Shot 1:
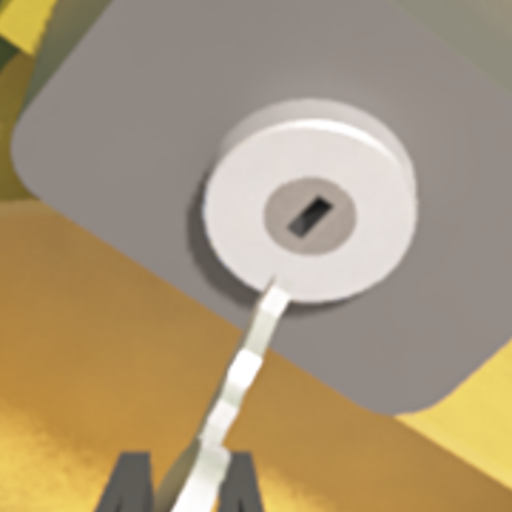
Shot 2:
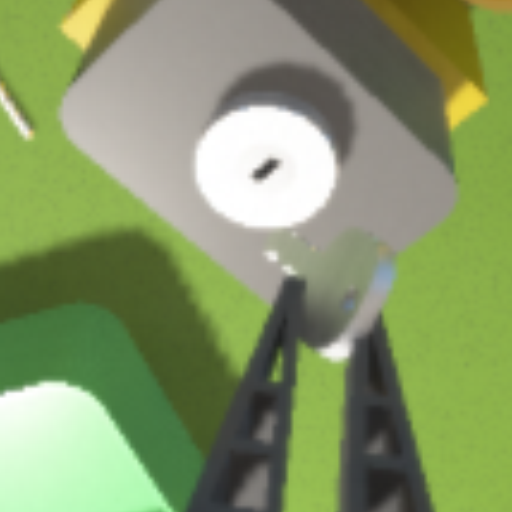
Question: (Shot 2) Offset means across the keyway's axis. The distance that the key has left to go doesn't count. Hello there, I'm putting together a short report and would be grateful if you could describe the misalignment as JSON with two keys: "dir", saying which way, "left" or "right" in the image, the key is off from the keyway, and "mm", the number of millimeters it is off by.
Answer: {"dir": "right", "mm": 3.1}

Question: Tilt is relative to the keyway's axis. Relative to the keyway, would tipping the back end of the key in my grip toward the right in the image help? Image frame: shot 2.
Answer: No

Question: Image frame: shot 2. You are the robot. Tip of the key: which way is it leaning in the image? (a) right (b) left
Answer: b

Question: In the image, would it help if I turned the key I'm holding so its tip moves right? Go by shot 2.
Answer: Yes

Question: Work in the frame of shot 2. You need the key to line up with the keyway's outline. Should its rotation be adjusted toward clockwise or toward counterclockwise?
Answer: It should be adjusted toward clockwise.

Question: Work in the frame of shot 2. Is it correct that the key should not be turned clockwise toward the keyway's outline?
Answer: No

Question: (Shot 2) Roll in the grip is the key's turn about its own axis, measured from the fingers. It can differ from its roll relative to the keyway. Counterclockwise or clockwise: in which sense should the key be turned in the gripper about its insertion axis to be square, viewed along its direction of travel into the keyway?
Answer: Counterclockwise

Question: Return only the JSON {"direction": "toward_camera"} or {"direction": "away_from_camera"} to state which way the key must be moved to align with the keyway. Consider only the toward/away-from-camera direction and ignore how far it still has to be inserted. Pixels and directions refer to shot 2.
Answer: {"direction": "toward_camera"}

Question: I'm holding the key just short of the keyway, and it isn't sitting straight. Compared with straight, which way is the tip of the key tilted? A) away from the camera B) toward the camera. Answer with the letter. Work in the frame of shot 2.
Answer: A

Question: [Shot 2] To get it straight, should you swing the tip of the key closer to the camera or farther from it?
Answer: closer

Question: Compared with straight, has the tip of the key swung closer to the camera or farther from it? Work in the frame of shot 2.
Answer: farther
